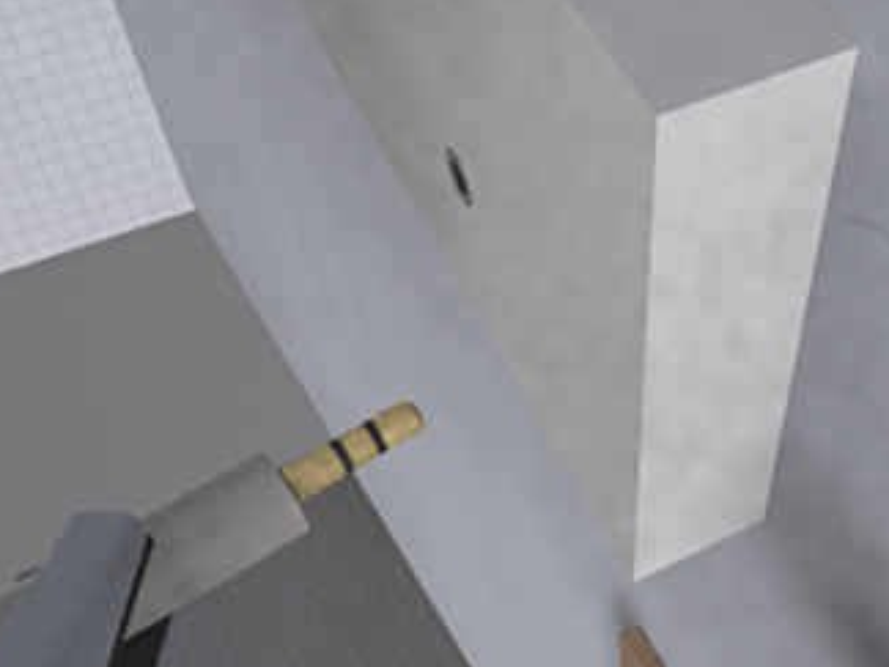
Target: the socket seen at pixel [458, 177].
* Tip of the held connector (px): (417, 412)
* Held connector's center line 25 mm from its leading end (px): (171, 554)
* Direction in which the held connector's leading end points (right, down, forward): [0.78, -0.47, 0.40]
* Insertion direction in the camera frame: [0.86, -0.35, 0.37]
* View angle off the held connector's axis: 80°
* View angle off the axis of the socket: 77°
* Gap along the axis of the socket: 15.5 mm
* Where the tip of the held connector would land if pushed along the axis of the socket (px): (562, 353)
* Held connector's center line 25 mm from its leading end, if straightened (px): (154, 519)
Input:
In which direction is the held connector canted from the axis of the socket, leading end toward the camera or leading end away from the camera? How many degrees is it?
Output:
Away, 3°
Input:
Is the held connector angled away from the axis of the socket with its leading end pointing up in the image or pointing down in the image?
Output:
Up
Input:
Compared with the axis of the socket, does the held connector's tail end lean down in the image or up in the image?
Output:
Down
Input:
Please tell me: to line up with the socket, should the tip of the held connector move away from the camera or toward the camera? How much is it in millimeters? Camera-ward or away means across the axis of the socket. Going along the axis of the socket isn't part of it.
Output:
Away, 14.7 mm
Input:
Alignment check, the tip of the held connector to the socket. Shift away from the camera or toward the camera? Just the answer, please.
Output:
Away
